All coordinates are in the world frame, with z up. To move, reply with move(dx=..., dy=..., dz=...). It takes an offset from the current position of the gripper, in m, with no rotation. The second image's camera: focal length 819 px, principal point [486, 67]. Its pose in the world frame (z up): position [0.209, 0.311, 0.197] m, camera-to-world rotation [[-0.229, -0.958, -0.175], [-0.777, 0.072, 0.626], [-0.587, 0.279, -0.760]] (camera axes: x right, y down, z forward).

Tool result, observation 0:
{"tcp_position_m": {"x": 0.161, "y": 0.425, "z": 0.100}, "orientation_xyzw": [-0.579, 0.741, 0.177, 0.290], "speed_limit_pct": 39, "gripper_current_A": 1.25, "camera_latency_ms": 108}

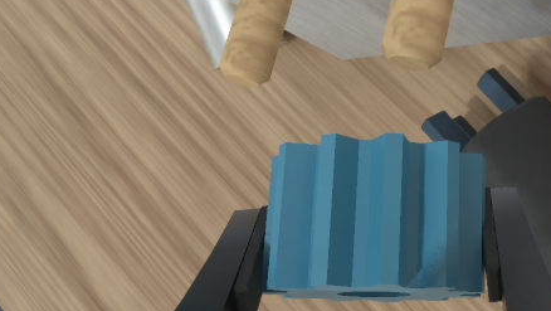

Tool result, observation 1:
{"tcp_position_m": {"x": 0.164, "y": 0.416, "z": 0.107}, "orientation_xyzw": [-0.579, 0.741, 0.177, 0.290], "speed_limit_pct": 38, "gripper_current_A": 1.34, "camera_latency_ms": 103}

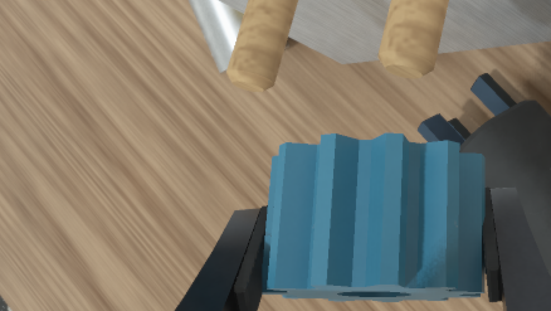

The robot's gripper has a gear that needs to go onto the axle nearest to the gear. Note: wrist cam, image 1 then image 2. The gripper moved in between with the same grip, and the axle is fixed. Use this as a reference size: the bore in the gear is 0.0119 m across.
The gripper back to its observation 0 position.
move(dx=-0.003, dy=0.009, dz=-0.007)
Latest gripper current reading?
1.34 A
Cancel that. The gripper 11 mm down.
move(dx=0.000, dy=0.000, dz=-0.011)
